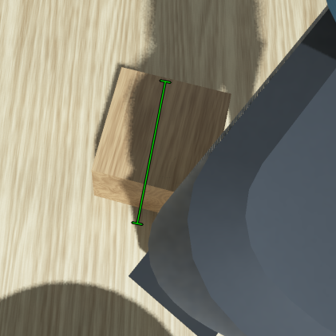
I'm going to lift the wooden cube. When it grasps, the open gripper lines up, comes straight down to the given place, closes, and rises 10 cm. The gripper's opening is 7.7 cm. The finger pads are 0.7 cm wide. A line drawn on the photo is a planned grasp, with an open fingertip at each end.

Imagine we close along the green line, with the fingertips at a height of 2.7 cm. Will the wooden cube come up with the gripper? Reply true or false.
true
